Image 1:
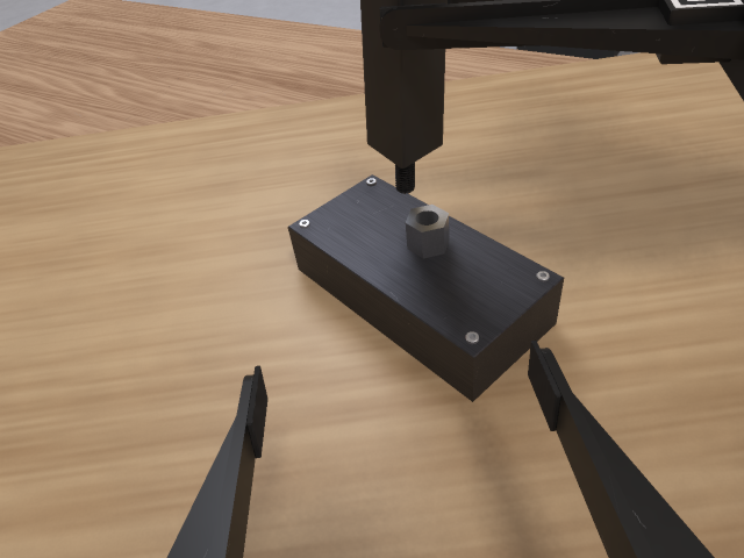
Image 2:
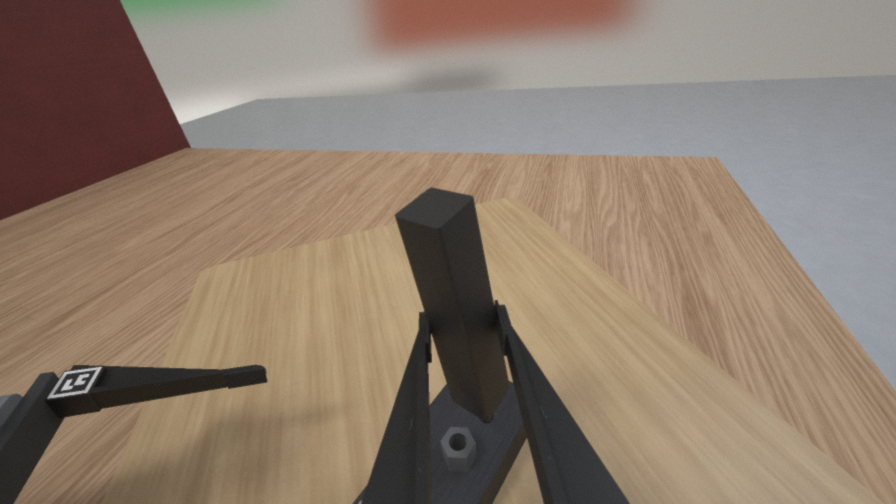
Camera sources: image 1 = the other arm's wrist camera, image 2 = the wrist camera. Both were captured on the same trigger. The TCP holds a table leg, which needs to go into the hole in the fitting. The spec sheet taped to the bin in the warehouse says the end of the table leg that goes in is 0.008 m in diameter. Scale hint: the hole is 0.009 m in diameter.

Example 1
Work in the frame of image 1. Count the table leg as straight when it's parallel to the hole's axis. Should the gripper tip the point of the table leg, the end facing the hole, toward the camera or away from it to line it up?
Toward the camera
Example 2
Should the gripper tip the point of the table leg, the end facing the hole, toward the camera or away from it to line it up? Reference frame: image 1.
Toward the camera
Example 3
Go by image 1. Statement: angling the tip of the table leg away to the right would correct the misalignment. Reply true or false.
true
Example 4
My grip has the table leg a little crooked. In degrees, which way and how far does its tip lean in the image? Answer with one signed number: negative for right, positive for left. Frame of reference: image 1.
3°
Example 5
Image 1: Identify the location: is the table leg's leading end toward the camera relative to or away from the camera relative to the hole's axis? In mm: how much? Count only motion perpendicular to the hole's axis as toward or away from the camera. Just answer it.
Away, 17 mm
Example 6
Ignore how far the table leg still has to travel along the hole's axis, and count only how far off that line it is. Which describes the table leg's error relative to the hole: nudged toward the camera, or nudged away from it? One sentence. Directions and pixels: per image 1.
It's nudged away from the camera.
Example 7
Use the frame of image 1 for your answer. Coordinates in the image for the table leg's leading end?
[405, 187]
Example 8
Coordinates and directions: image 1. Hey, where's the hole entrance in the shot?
[427, 217]
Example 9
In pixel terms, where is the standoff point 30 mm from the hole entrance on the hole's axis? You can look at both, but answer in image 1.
[424, 151]
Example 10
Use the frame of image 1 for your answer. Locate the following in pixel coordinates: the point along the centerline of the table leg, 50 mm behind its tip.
[404, 79]
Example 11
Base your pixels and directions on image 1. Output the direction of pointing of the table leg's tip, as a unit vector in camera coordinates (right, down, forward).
[0.06, 0.64, 0.77]
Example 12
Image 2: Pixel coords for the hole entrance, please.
[457, 441]
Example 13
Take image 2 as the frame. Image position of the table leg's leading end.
[486, 416]
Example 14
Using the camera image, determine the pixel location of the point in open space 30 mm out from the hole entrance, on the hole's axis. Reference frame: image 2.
[453, 406]
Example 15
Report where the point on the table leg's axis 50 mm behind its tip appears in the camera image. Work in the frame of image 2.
[472, 358]
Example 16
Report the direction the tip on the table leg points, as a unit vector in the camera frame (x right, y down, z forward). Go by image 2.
[0.20, 0.77, 0.60]
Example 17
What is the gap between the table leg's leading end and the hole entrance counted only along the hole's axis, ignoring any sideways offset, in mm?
3 mm
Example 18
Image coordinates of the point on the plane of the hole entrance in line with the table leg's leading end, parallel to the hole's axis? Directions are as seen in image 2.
[486, 419]
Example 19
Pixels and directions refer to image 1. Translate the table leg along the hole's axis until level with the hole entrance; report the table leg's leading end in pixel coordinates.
[405, 193]
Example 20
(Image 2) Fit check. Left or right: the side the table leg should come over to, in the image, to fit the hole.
Left
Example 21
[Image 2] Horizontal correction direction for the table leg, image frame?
left
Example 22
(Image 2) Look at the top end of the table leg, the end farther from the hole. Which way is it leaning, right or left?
Left
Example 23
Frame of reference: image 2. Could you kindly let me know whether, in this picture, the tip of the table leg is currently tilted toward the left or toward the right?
The tip is tilted toward the right.
